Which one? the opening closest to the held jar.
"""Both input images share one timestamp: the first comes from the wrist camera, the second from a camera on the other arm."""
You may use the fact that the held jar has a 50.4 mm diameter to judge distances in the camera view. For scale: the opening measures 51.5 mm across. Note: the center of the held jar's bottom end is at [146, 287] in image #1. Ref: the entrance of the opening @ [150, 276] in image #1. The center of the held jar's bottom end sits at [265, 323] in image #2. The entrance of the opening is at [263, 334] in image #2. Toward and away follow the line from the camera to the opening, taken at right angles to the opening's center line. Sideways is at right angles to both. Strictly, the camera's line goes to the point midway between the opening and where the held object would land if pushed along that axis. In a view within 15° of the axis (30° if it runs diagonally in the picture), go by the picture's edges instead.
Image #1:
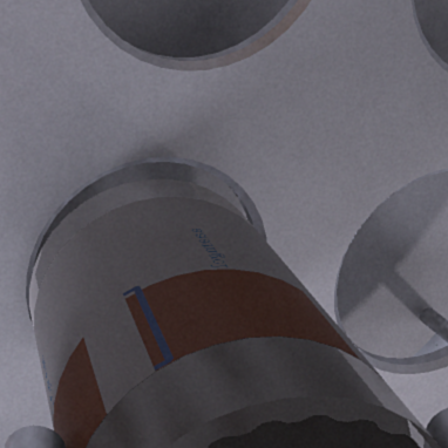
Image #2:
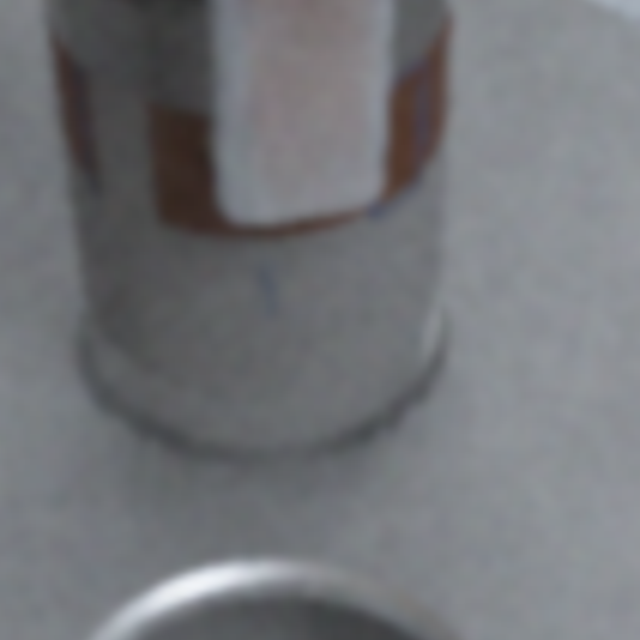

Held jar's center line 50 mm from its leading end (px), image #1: [219, 437]
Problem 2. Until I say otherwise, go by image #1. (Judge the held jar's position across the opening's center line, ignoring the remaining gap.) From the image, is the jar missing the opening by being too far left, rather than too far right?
Yes
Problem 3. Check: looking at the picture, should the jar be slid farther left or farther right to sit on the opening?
Farther right
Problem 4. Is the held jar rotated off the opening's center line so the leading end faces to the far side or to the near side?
Far side
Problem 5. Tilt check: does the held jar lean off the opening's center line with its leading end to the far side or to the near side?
Far side
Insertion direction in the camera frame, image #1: [-0.22, -0.34, 0.91]
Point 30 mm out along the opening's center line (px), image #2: [254, 169]
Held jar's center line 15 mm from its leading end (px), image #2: [262, 249]
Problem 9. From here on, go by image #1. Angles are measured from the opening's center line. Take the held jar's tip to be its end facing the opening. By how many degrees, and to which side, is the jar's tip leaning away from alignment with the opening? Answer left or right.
5 degrees, right
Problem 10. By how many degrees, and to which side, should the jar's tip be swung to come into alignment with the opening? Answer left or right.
5 degrees, left
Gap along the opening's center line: 4 mm
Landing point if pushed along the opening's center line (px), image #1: [141, 278]
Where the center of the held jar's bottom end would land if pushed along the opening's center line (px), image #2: [266, 343]
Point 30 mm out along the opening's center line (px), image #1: [203, 351]
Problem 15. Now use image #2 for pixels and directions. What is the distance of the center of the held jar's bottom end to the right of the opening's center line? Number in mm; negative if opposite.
0
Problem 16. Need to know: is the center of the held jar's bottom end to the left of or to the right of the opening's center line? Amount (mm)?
0 mm
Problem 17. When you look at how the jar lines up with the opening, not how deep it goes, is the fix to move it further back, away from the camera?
Yes
